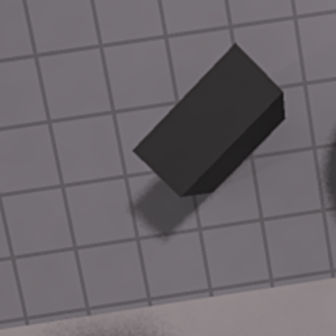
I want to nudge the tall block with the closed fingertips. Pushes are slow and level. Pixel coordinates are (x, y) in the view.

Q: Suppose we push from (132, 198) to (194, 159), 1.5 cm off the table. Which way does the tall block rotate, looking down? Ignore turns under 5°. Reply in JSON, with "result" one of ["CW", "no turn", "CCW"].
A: {"result": "no turn"}
